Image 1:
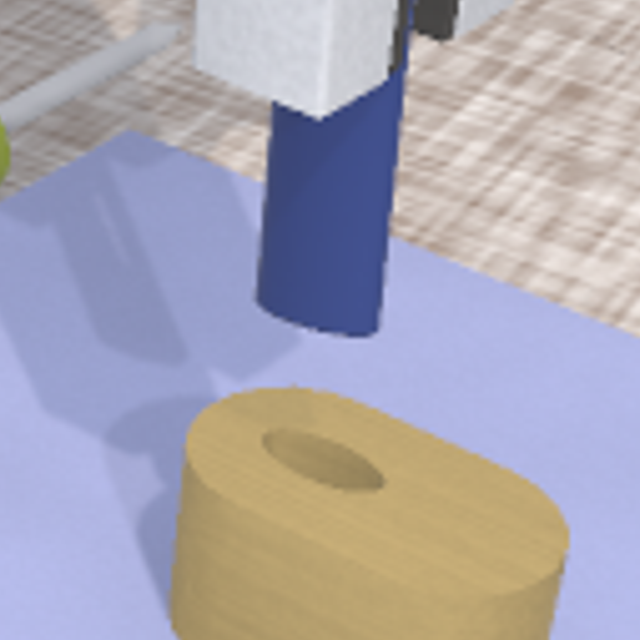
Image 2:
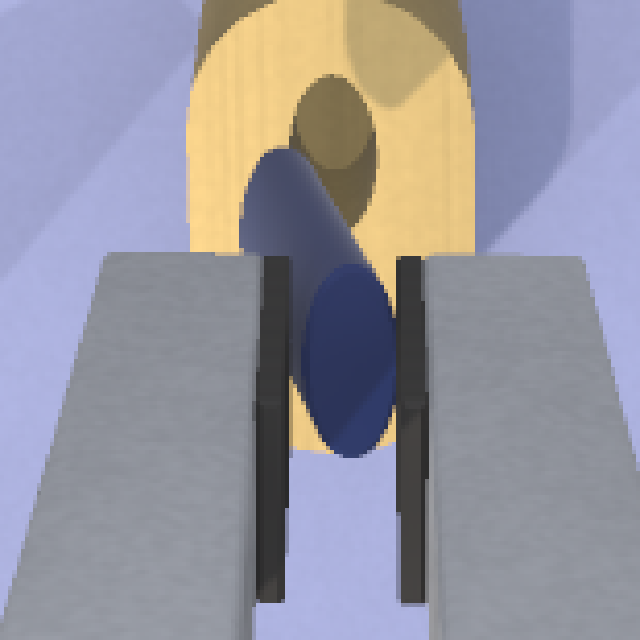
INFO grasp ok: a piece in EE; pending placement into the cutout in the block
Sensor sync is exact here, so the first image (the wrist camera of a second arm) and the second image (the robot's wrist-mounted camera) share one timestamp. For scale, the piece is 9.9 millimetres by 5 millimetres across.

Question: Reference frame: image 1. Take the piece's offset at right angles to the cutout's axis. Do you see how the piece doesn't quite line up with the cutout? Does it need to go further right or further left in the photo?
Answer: It needs to go further right.
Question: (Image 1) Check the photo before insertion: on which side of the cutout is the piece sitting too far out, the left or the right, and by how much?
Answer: The left, 1.8 mm
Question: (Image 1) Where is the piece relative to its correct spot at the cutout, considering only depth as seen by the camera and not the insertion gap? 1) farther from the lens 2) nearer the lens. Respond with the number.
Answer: 2
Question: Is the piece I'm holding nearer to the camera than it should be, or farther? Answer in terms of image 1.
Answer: It's nearer than it should be.
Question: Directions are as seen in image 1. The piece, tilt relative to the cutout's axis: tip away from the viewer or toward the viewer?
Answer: toward
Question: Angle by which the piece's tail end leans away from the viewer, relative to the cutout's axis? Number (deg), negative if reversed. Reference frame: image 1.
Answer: 11
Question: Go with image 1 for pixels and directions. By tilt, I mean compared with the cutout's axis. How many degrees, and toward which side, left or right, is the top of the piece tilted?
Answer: 2 degrees, left
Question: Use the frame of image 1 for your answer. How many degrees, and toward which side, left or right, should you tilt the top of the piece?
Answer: 2 degrees, right
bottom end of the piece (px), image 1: (316, 318)
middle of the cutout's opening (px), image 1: (322, 460)
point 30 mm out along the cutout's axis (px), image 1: (373, 95)
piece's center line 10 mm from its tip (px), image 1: (329, 181)
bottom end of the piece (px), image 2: (282, 230)
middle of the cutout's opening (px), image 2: (333, 155)
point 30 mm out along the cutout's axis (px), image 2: (329, 361)
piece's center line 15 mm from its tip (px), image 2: (320, 302)
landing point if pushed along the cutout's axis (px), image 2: (287, 146)
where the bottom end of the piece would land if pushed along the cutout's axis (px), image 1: (295, 473)
